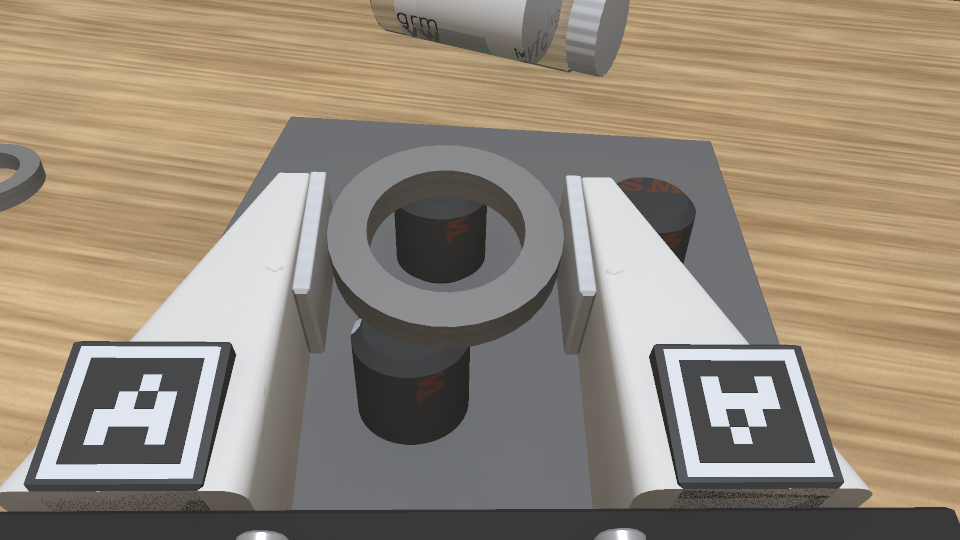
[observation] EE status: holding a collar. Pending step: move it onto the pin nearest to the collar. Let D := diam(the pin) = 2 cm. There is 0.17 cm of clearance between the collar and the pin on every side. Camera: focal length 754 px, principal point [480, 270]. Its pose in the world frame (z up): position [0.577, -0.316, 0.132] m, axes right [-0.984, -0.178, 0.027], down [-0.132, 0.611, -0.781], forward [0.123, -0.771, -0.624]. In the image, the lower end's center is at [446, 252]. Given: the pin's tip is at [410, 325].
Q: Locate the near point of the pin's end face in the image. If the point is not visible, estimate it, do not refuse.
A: [410, 359]

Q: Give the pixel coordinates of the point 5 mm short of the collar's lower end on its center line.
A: [446, 231]

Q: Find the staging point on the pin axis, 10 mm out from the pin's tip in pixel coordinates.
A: [408, 278]

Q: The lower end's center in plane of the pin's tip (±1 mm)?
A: no

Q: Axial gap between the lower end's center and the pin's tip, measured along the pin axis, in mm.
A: 15.6 mm

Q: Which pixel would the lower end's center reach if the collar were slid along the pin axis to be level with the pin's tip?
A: [446, 327]

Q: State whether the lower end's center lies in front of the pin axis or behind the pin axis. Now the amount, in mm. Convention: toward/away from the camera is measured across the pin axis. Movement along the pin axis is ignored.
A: in front, 0.7 mm

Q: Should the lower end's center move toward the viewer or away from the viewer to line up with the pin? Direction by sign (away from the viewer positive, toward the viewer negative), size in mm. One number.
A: 0.7

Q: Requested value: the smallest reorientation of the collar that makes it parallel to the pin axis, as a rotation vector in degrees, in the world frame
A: [14, 3, 0]

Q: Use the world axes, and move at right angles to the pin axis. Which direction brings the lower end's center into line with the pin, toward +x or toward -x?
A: +x

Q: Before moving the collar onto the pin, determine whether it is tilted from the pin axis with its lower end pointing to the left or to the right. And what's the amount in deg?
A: 0 degrees

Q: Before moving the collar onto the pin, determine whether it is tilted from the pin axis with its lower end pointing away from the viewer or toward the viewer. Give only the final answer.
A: away

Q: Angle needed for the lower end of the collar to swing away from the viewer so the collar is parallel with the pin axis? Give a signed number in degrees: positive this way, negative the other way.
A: -14

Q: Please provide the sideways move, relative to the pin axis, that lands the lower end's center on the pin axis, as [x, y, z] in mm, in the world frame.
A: [5.9, 0.8, 0.0]

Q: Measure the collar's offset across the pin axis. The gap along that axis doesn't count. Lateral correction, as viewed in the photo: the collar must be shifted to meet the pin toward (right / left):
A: Left

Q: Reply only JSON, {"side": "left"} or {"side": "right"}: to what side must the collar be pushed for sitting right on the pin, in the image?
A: {"side": "left"}
